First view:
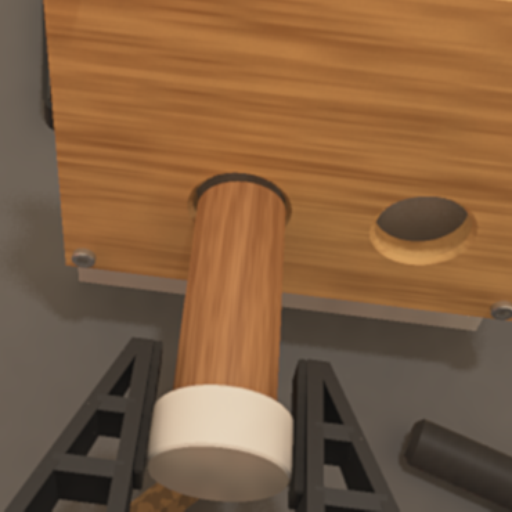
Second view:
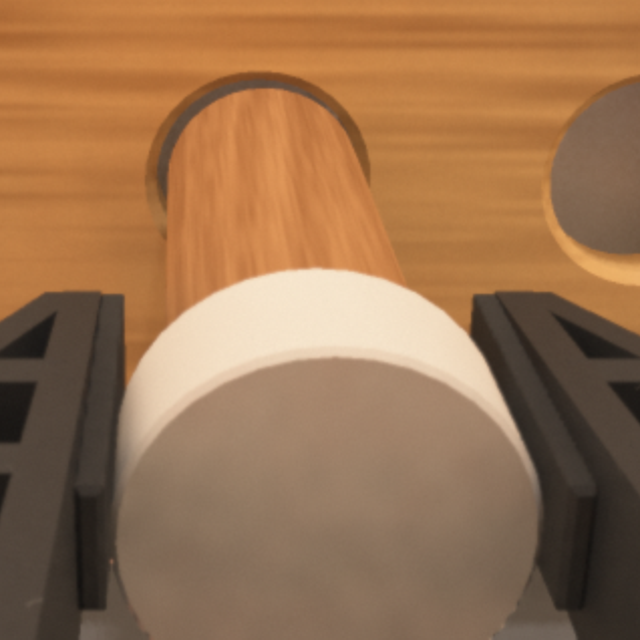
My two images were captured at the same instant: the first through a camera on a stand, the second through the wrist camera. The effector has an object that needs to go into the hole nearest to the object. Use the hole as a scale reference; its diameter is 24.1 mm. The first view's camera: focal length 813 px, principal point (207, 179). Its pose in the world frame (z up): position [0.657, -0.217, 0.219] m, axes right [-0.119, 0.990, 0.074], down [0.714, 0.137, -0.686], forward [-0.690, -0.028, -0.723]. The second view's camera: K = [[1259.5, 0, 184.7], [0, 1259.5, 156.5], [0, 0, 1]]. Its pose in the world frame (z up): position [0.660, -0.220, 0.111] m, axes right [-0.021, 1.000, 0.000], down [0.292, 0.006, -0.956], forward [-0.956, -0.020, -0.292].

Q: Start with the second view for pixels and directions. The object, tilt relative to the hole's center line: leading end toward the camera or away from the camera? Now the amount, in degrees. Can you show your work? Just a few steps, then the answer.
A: If it were straight, the object would be seen about 18° from end-on
It's seen about 21° from end-on
Its rear end leans 21 - 18 = 3° away from the camera, so its leading end points toward the camera
Final answer: Toward, 3°

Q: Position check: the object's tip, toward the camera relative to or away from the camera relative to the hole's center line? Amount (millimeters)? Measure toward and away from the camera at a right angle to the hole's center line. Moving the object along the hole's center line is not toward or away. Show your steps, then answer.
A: The second view: leading end at (262, 179), hole at (257, 181)
The first view: leading end at (241, 210), hole at (239, 209)
Let g be the gap along the axis, d the offset away from the second view's camera, and s the offset to the right in the second view
s ≈ 0.6 mm
In the second view it looks -0.1 mm out along the axis: 0.32 g + 0.95 d - 0.01 s = -0.1
In the first view it looks 0.2 mm out along the axis: 0.74 g + 0.66 d - 0.1 s = 0.2
Solving: g = 0.6 mm, d = -0.3 mm
Final answer: Toward, 0.3 mm
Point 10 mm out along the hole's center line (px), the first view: (236, 239)
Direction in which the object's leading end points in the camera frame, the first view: [0.10, -0.75, 0.65]
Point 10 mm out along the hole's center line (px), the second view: (262, 209)
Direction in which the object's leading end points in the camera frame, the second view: [0.00, -0.34, 0.94]
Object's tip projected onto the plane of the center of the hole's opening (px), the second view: (262, 177)
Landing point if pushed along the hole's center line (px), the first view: (241, 208)
